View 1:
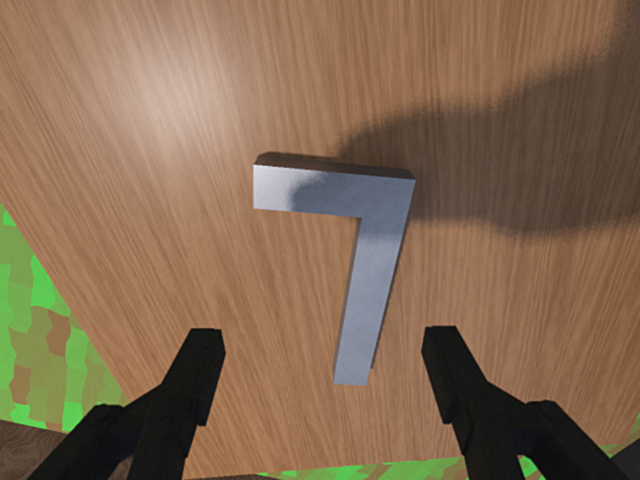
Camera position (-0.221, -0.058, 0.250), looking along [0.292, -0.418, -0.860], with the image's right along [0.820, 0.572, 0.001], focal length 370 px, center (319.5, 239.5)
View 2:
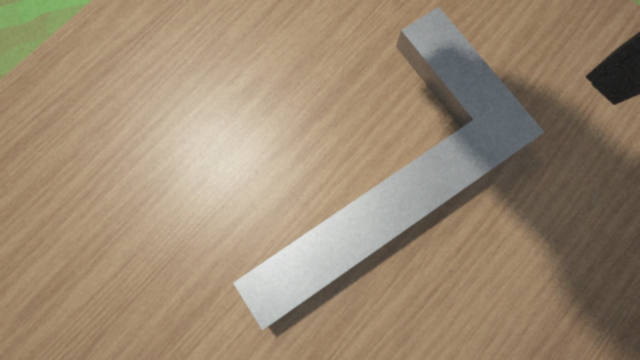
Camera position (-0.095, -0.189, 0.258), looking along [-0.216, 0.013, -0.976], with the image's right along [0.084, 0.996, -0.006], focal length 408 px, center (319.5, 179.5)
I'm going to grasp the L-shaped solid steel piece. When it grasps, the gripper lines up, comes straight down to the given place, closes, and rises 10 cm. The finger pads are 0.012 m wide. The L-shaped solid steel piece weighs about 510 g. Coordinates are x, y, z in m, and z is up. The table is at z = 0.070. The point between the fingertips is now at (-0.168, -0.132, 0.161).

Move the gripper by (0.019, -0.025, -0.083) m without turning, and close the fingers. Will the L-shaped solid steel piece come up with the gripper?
No

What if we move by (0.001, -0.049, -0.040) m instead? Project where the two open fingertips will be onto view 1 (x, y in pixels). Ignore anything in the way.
(197, 339) and (333, 338)

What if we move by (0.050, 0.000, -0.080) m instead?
(336, 270) and (454, 269)
